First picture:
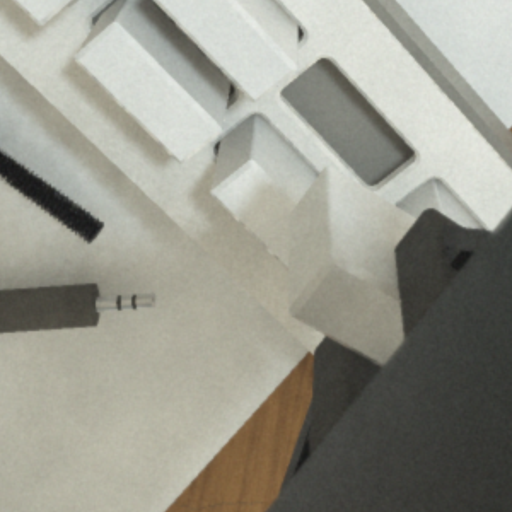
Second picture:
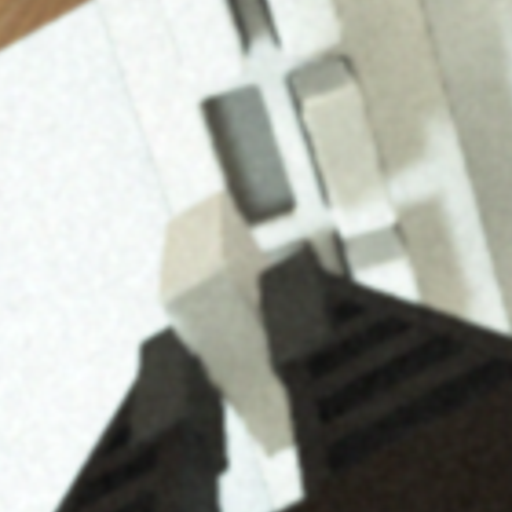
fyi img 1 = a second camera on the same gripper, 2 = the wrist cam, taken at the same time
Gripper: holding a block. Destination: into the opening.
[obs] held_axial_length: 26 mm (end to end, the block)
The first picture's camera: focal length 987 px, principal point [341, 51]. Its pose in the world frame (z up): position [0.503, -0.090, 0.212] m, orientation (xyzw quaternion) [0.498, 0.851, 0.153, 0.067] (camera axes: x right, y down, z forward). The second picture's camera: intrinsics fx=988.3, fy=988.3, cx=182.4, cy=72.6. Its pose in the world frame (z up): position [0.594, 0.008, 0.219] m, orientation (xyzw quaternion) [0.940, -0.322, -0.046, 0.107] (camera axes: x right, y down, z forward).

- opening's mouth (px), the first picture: [349, 128]
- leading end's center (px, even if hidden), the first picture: [381, 232]
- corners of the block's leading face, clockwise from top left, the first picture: [328, 168], [465, 252], [431, 294], [294, 213]
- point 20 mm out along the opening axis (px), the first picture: [354, 174]
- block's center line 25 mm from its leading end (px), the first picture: [398, 333]
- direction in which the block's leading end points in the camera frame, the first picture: [-0.04, -0.32, 0.95]
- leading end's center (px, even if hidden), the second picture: [240, 273]
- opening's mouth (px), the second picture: [250, 159]
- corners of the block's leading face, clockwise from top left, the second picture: [170, 221], [219, 192], [308, 324], [260, 352]
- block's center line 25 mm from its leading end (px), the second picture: [246, 361]
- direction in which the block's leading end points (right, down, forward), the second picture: [0.03, -0.23, 0.97]
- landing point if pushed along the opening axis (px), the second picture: [230, 170]
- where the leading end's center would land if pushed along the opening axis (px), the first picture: [362, 111]
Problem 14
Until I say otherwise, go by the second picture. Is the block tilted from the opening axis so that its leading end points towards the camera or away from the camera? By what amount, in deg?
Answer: 0 degrees
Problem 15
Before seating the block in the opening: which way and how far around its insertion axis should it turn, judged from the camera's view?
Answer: clockwise 15°
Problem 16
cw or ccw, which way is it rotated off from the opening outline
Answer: ccw
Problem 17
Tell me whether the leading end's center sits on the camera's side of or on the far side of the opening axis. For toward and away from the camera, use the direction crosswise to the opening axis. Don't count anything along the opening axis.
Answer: far side
